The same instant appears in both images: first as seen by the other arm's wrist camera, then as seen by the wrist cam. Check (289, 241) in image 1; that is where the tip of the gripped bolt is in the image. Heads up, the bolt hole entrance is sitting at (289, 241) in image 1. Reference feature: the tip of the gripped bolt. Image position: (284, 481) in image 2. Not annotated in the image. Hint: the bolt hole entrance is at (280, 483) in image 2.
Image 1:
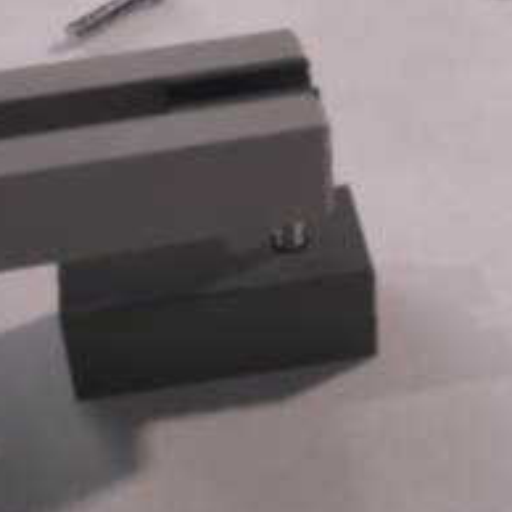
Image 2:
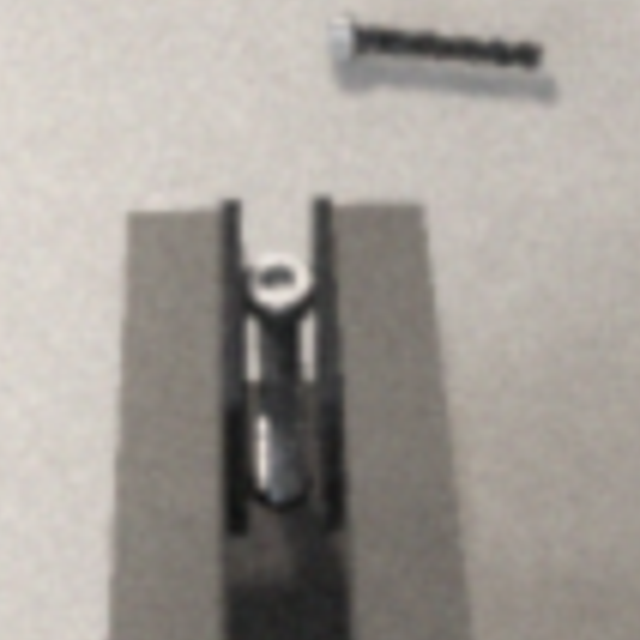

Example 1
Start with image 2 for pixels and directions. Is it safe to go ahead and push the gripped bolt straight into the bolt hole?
Yes. It's lined up and straight, so push it straight in.
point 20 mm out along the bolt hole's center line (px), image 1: (278, 100)
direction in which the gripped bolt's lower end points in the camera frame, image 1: [0.03, 0.79, 0.61]
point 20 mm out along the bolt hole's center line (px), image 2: (273, 277)
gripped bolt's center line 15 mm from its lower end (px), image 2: (279, 330)
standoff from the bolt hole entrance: 0.2 mm
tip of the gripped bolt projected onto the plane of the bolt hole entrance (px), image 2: (284, 482)
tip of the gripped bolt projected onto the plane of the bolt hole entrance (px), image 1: (289, 242)

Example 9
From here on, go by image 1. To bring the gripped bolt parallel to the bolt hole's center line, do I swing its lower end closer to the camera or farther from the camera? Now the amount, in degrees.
Hard to tell from this view: probably between 11° closer and 20° farther. A closer look or another angle would help.
